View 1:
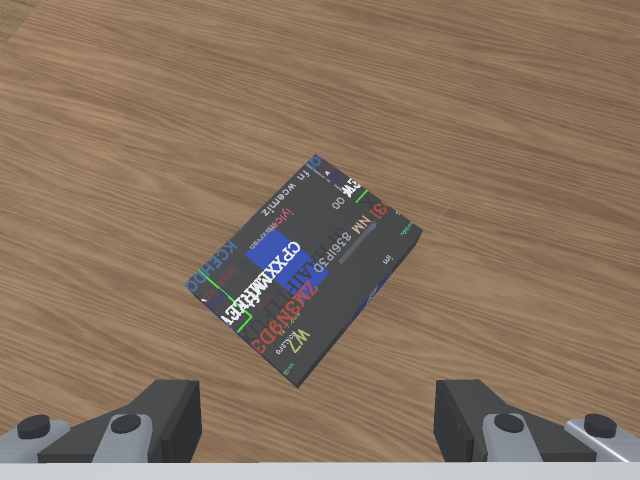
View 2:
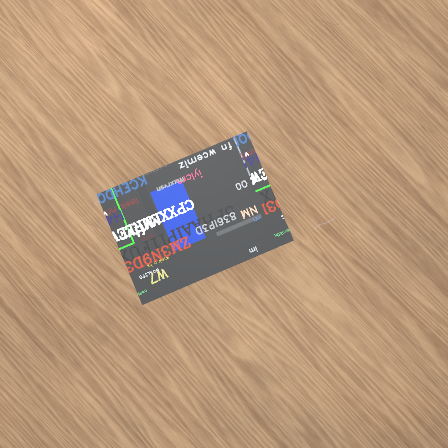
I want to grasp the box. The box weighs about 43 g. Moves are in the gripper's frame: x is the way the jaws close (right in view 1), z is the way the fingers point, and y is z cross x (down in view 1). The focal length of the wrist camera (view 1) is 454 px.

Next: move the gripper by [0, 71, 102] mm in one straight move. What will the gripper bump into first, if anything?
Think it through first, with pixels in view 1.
Path of the gripper's tip: [317, 406] to [317, 420]
Height above the table: 141 mm to 17 mm
Nothing is in the way.
Answer: Nothing

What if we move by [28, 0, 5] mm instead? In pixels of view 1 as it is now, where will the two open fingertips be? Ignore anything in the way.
[333, 394] and [555, 394]

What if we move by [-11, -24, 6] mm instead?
[149, 287] and [380, 287]

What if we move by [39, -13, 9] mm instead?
[383, 329] and [601, 329]
